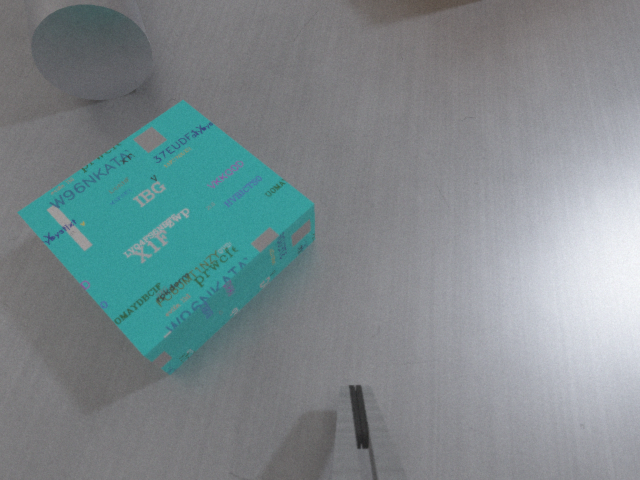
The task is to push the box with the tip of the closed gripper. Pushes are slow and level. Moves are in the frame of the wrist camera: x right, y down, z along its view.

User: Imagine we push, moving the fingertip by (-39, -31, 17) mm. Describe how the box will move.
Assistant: It slides along with almost no turn.
